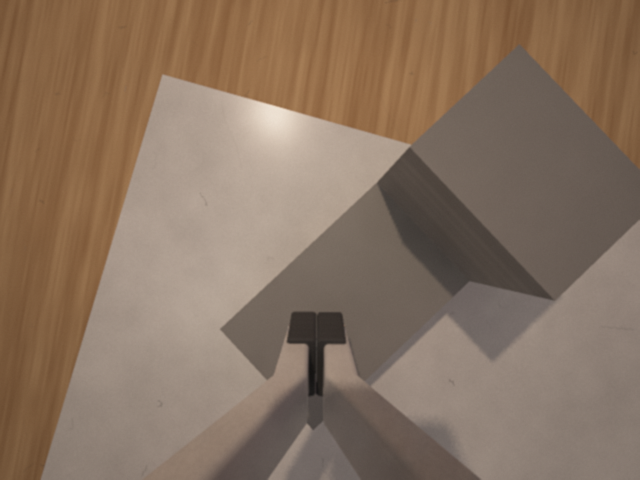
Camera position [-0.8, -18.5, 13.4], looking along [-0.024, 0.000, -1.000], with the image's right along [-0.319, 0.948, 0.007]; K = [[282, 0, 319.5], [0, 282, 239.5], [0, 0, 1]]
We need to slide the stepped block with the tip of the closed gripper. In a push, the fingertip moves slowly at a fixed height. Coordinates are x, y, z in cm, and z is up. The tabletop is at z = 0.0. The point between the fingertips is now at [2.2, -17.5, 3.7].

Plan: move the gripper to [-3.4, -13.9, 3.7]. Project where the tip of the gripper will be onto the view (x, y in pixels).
[470, 215]

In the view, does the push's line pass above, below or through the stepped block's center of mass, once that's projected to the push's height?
Through it

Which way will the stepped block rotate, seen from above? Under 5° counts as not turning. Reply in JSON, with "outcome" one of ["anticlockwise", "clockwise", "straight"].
{"outcome": "straight"}
